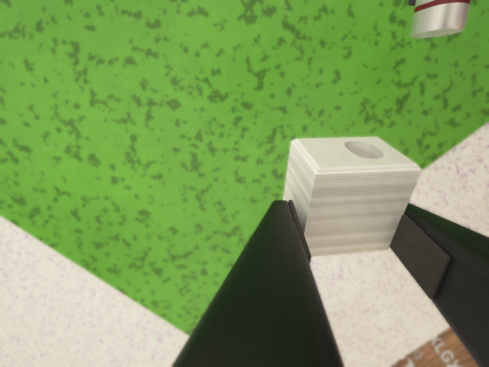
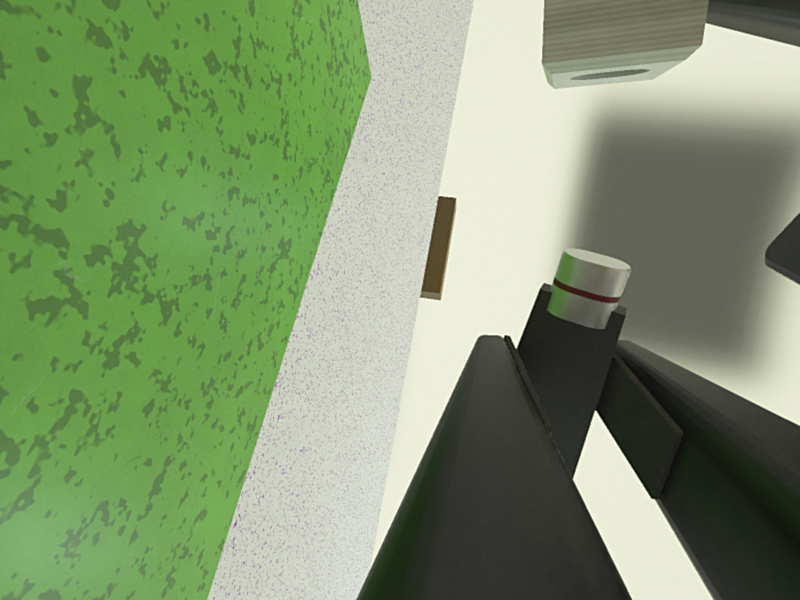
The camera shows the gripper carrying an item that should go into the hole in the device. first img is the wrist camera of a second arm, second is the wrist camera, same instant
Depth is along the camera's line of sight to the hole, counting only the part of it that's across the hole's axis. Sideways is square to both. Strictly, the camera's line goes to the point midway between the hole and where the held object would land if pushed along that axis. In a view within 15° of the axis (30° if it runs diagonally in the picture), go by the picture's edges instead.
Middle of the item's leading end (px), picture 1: (435, 33)
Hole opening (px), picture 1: (363, 149)
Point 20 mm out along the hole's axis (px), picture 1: (387, 65)
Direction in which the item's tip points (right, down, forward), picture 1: [0.00, 0.95, 0.31]
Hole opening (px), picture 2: (608, 74)
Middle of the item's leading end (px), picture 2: (596, 258)
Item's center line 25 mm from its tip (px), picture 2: (548, 393)
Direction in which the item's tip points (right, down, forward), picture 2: [0.16, -0.90, -0.39]
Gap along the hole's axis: 26 mm
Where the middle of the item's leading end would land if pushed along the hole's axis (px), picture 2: (613, 67)
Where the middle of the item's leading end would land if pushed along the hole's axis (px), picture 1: (395, 147)

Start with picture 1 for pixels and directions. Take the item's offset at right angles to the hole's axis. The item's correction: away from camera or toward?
Toward the camera.

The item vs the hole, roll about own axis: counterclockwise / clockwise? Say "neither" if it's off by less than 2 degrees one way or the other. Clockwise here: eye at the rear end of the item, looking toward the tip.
Counterclockwise

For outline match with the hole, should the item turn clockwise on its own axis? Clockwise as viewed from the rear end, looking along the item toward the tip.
Yes

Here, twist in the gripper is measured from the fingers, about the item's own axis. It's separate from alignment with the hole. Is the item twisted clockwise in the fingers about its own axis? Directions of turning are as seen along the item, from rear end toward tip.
No

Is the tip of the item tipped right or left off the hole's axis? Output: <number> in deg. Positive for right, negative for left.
8.1

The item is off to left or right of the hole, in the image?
Right

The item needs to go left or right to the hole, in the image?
Left

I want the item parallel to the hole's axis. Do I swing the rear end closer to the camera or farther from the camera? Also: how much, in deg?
Closer, 10.9 degrees

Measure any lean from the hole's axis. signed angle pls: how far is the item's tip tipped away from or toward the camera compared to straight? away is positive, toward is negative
-10.9°

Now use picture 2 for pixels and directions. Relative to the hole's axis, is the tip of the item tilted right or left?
Right

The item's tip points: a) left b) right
b
